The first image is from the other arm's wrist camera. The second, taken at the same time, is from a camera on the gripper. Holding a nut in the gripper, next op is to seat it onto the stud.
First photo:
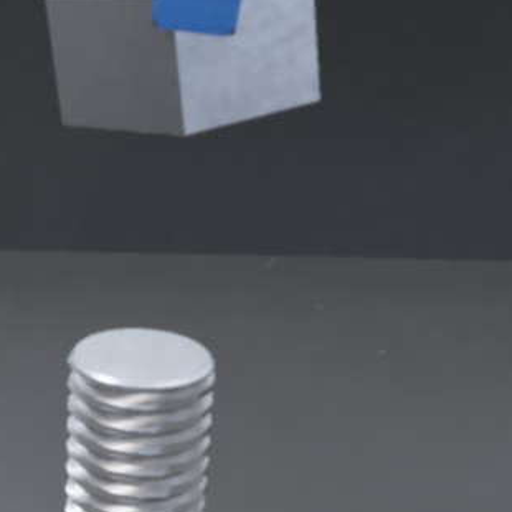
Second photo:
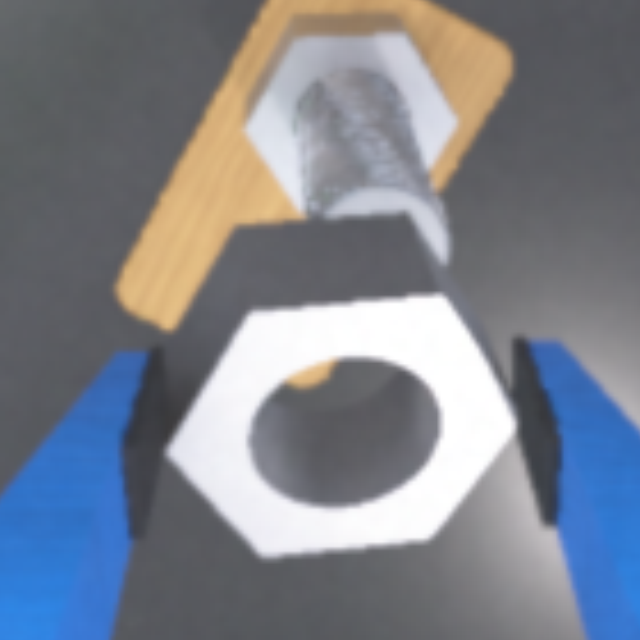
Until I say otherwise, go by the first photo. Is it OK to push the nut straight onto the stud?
No. Tilt the nut's back end 8° right and 5° away from the camera, pivoting on its leading end. Move the nut 5.7 mm left and 11.3 mm towards the camera. Then guide it straight on.
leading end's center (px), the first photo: [191, 94]
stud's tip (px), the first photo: [141, 354]
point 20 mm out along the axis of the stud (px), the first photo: [147, 235]
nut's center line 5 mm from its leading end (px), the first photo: [188, 63]
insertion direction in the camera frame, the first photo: [-0.01, 0.95, 0.31]
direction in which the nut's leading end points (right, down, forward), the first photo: [0.15, 0.92, 0.36]
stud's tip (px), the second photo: [380, 251]
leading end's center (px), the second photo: [323, 339]
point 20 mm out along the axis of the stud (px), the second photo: [393, 304]
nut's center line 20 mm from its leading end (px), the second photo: [346, 433]
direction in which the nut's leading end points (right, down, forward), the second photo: [-0.16, -0.57, 0.81]
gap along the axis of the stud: 40.4 mm
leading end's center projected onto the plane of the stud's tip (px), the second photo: [309, 224]
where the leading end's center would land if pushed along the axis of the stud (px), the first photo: [178, 330]
